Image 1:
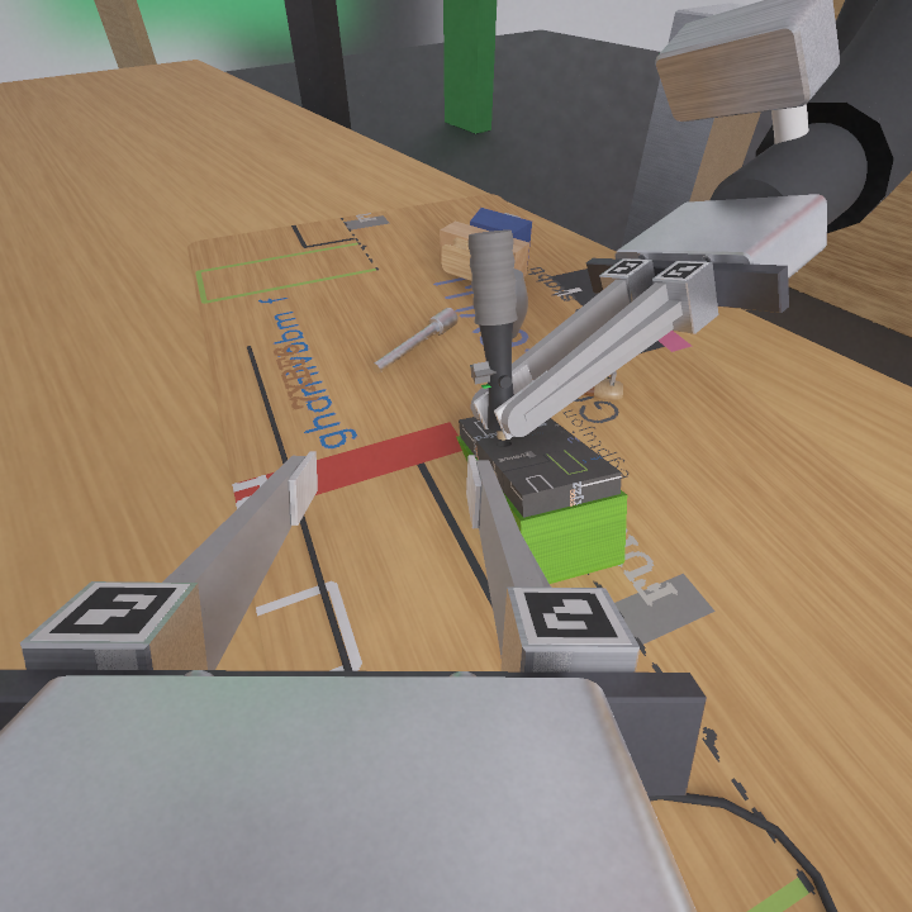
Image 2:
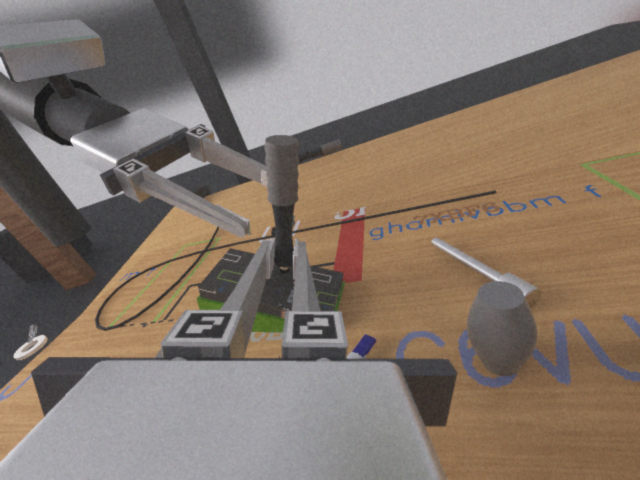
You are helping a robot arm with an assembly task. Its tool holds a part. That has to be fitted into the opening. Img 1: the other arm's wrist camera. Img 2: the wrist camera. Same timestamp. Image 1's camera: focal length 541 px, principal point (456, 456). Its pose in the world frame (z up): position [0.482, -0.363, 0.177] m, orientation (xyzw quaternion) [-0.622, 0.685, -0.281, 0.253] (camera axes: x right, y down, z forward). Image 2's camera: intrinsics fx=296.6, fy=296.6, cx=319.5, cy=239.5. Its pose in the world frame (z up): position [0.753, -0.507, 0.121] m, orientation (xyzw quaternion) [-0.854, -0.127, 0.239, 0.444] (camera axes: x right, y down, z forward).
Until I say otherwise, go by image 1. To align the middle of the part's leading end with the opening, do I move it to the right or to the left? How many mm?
0.1 mm left
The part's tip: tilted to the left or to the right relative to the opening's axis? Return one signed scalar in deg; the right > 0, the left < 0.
0
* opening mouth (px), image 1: (504, 443)
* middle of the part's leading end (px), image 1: (503, 437)
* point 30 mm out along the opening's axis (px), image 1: (499, 373)
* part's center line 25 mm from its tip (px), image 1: (499, 378)
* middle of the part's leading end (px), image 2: (284, 266)
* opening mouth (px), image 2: (284, 270)
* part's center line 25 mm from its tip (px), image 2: (284, 233)
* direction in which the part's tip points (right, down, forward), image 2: [-0.05, 0.80, 0.59]
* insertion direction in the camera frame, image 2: [-0.05, 0.80, 0.59]
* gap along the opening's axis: 2.9 mm
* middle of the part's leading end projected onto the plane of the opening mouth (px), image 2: (284, 270)
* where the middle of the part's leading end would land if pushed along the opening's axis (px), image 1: (504, 443)
